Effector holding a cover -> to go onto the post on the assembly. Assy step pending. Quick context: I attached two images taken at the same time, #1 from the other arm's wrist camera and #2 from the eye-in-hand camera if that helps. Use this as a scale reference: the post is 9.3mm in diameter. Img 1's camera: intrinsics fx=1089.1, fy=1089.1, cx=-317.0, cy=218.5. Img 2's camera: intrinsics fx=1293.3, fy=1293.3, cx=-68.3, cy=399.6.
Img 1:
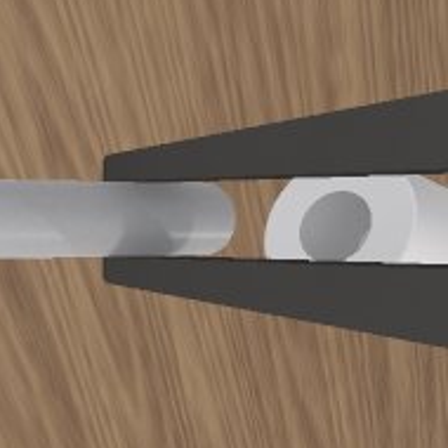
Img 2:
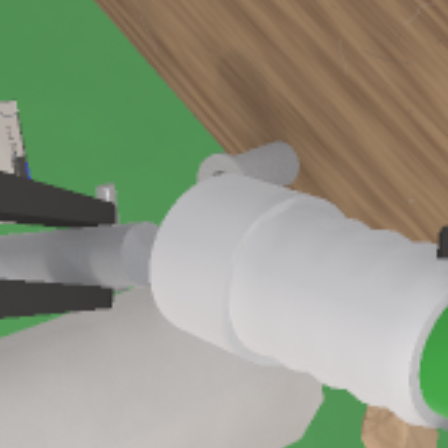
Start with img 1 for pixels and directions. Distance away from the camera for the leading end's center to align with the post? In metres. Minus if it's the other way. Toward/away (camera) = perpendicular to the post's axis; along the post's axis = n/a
+0.004
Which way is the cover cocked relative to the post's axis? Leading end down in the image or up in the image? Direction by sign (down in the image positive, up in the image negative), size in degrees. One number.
-16
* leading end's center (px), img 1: (334, 226)
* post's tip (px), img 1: (204, 219)
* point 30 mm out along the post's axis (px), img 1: (355, 219)
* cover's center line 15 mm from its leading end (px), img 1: (404, 256)
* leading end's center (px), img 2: (214, 254)
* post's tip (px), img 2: (146, 254)
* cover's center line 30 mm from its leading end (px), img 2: (387, 319)
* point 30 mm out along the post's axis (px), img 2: (301, 244)
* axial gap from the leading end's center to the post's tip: 0.019 m
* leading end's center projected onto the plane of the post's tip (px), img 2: (122, 259)
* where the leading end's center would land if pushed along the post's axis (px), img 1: (233, 227)
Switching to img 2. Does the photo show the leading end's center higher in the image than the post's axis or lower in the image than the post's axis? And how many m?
lower, 0.001 m
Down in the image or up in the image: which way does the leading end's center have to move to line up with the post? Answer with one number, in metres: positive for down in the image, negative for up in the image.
-0.001
